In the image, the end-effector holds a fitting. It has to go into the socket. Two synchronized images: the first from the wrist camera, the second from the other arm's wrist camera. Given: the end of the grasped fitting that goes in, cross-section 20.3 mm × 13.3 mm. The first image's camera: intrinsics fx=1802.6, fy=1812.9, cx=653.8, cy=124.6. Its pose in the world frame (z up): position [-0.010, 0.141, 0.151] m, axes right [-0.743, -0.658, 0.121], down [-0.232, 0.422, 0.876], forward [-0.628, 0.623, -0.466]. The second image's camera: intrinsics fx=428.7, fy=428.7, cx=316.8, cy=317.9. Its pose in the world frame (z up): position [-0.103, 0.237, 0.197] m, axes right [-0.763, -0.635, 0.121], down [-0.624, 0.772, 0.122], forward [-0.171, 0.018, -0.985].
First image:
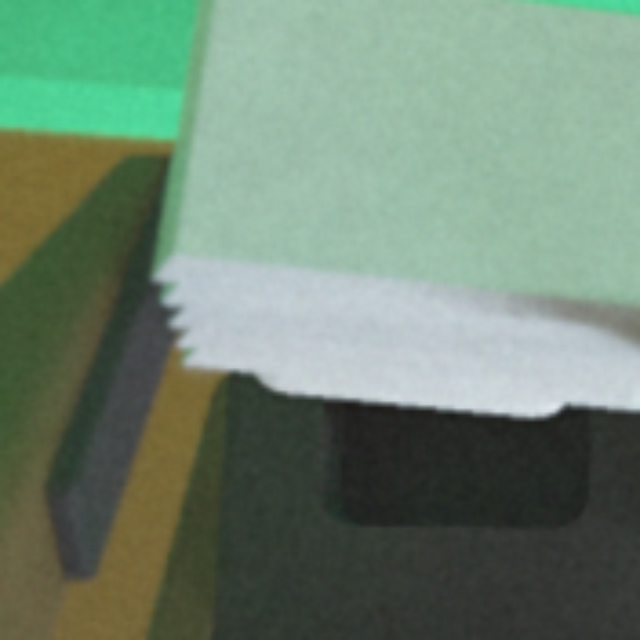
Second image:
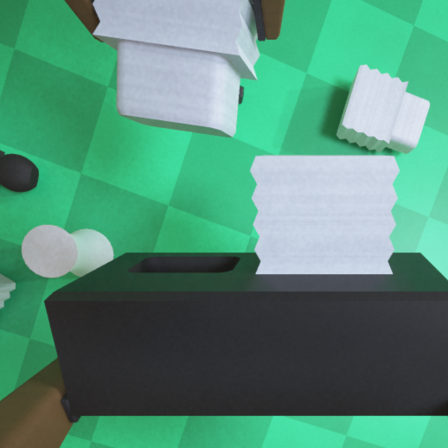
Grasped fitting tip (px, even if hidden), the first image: [420, 303]
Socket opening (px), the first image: [456, 436]
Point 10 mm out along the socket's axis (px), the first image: [445, 425]
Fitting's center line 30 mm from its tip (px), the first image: [452, 152]
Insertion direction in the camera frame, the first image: [-0.03, 0.24, 0.97]
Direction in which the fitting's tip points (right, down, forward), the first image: [-0.17, 0.33, 0.93]
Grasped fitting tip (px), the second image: [178, 126]
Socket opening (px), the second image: [186, 263]
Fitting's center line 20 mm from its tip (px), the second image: [184, 10]
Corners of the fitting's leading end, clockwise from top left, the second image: [114, 113], [218, 128], [235, 138], [145, 125]
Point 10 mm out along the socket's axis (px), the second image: [181, 214]
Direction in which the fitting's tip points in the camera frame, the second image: [-0.14, 0.95, 0.27]
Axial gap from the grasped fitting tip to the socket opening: 26 mm
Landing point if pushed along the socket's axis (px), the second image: [192, 256]
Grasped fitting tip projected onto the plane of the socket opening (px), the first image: [452, 351]
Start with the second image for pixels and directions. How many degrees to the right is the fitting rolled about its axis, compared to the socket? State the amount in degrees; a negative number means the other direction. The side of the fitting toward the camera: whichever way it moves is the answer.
-3.9
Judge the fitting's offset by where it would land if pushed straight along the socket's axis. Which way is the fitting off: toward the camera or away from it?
Away from the camera, 6 mm.
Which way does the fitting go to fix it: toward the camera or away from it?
Toward the camera, 6 mm.
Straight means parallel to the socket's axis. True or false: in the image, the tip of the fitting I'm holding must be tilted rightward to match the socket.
True
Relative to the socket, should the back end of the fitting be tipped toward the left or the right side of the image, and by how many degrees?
Toward the left side, 9.5 degrees
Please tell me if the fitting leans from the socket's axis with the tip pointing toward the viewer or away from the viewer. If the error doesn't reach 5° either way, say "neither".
neither
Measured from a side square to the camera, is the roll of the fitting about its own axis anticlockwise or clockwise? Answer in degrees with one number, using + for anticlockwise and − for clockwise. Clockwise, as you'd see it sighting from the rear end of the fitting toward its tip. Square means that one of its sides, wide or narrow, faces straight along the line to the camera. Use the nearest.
-21.0
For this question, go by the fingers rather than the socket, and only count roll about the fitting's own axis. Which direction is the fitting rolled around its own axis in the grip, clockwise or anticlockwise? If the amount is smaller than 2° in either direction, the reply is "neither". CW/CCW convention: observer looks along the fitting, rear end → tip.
Clockwise
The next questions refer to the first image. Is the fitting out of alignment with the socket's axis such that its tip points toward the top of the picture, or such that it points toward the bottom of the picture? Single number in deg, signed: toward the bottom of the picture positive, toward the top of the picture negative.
5.8
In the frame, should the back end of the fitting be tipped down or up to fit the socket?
down
